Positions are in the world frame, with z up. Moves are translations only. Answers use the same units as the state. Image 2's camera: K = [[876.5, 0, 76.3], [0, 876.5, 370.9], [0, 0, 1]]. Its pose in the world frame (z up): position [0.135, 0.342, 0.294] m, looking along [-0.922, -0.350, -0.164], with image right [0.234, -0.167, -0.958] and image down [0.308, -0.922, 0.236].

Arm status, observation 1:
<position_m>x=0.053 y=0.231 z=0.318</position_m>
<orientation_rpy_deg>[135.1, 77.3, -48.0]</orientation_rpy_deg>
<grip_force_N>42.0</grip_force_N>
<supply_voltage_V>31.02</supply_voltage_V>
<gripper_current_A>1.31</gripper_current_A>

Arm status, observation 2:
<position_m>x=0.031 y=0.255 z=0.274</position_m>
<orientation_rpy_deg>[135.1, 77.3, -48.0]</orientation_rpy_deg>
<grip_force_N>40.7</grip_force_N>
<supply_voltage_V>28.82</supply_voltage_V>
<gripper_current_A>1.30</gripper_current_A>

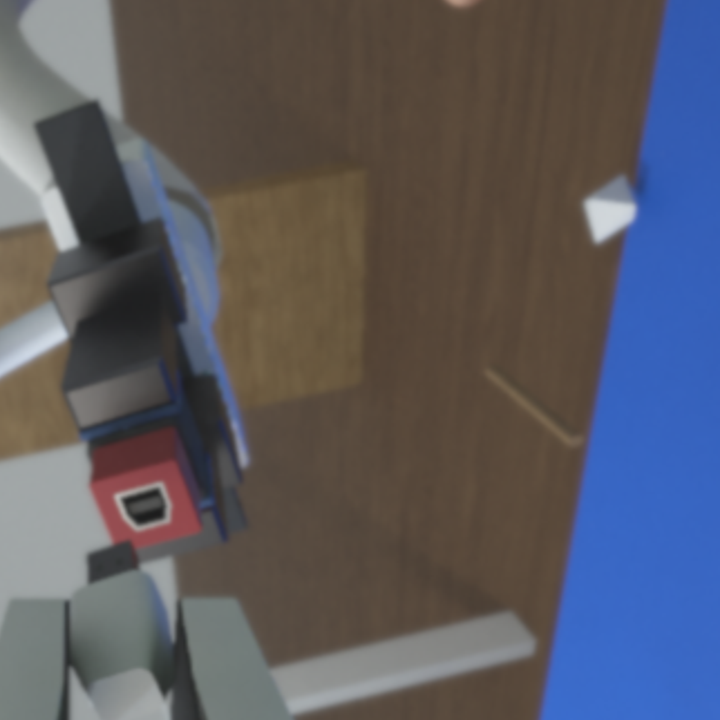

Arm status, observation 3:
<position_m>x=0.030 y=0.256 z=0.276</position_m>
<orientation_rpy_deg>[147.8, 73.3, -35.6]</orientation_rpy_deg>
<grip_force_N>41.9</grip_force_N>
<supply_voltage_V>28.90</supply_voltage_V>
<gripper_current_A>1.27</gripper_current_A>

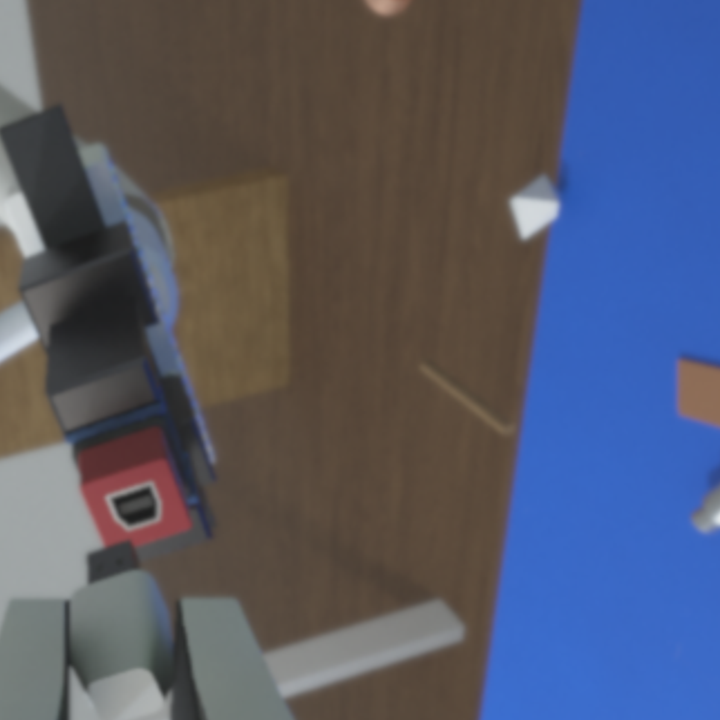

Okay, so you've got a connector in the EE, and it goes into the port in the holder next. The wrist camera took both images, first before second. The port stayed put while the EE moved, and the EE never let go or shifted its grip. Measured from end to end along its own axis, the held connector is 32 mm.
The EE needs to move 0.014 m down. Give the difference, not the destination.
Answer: x=0.000 y=0.000 z=-0.014
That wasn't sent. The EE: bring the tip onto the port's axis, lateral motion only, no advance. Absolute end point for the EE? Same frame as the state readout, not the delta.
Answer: x=0.031 y=0.254 z=0.272
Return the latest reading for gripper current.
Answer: 1.27 A
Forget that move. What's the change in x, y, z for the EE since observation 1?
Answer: x=-0.023 y=0.025 z=-0.042
